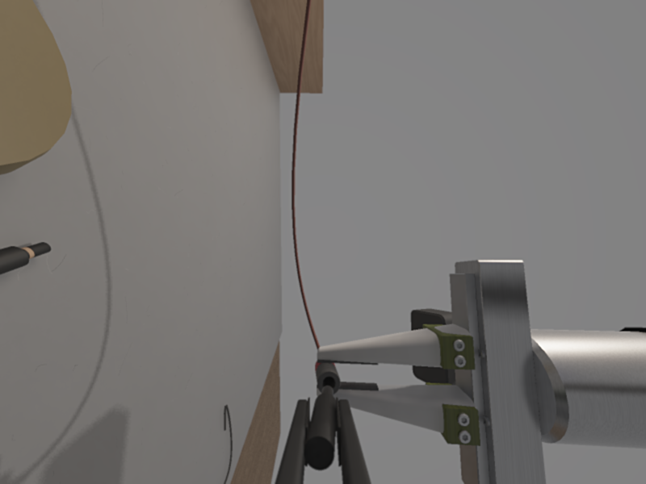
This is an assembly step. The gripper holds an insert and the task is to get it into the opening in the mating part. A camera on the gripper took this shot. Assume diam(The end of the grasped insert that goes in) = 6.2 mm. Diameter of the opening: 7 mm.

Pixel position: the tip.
(327, 391)
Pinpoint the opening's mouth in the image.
(329, 383)
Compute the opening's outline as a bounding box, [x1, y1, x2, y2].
[322, 376, 335, 390]
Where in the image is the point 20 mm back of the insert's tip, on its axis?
(324, 415)
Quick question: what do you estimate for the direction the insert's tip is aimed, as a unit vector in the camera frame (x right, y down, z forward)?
[0.09, 0.12, 0.99]
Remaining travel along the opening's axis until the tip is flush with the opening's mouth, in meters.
0.0069 m
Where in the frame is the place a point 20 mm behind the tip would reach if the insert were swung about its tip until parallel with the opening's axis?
(332, 414)
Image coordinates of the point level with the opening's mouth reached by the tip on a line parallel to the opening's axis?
(326, 385)
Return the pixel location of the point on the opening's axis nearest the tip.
(330, 389)
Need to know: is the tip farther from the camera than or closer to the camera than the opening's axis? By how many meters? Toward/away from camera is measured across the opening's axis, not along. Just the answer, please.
0.0006 m farther
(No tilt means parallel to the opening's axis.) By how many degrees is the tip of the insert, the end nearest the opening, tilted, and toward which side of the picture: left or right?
10° to the right
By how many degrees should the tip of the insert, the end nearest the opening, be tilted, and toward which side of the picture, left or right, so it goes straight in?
10° to the left
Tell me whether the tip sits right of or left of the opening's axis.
left
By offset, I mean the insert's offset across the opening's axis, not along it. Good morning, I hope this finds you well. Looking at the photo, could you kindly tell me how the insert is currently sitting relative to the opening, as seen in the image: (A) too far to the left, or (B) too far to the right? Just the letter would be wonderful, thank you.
A
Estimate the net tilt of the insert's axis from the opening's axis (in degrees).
11
